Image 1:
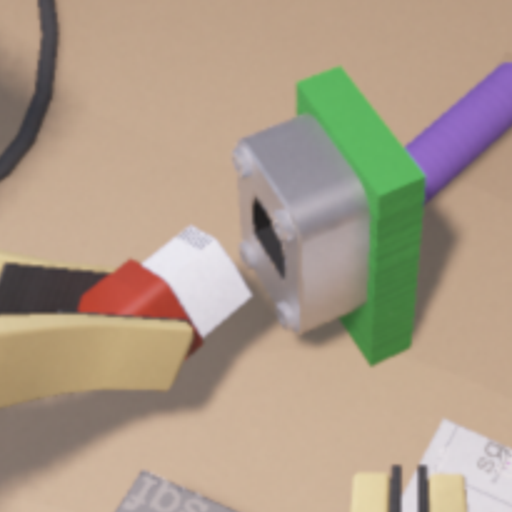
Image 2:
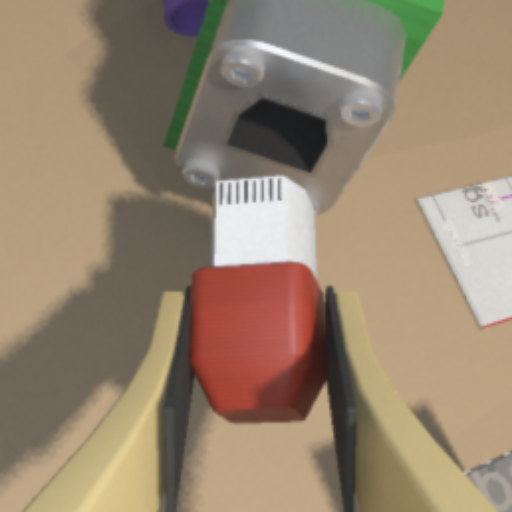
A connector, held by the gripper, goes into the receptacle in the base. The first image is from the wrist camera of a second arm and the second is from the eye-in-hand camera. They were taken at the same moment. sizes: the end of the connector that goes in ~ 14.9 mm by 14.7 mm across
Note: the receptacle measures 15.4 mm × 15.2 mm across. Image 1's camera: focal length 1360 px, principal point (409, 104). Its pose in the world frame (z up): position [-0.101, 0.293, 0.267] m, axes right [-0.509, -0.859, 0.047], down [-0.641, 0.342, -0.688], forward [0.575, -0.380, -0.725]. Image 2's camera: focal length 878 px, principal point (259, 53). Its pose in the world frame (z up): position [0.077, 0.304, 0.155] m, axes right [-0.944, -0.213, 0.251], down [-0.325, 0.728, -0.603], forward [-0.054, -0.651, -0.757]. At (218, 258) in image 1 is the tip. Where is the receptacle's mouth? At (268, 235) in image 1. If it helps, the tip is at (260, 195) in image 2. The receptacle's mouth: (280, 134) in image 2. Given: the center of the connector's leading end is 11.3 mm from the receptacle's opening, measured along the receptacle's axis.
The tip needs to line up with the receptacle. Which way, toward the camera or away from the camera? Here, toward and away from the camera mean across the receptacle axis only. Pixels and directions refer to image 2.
Toward
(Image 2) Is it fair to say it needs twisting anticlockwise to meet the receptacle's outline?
No
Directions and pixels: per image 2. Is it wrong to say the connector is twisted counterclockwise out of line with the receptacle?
No
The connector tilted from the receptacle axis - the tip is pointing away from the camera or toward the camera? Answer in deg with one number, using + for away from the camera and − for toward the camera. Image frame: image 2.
-9
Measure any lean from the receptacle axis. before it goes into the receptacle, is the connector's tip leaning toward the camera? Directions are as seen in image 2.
yes
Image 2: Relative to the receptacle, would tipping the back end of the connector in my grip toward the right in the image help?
No
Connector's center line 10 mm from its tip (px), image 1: (181, 289)
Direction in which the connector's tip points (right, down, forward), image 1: [0.70, -0.58, 0.42]
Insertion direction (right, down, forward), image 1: [0.86, -0.34, 0.38]
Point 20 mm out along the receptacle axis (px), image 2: (254, 241)
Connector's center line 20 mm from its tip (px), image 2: (260, 326)
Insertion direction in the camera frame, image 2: [0.21, -0.73, 0.65]
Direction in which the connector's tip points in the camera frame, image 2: [0.00, -0.86, 0.52]
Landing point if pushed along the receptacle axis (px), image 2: (275, 138)
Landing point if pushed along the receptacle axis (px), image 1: (267, 238)
